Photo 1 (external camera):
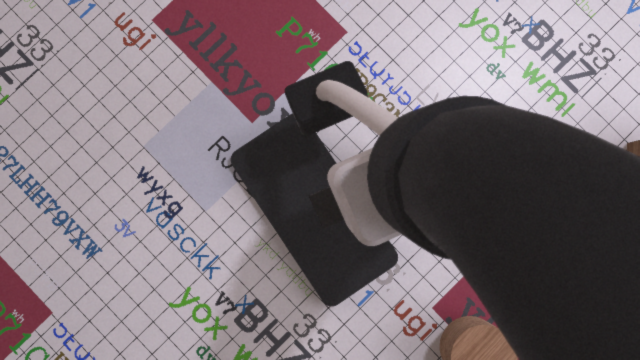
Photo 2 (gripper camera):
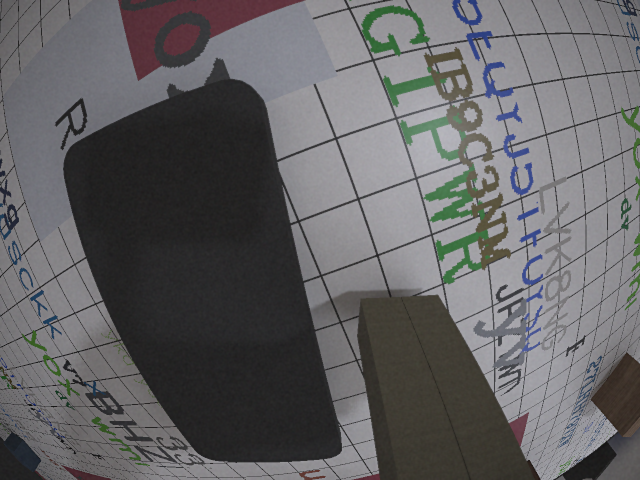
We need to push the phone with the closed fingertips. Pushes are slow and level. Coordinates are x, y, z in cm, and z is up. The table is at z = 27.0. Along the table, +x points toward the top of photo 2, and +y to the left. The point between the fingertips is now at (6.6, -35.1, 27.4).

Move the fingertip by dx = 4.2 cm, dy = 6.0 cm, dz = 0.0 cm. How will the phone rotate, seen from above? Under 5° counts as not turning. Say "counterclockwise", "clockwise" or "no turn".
counterclockwise
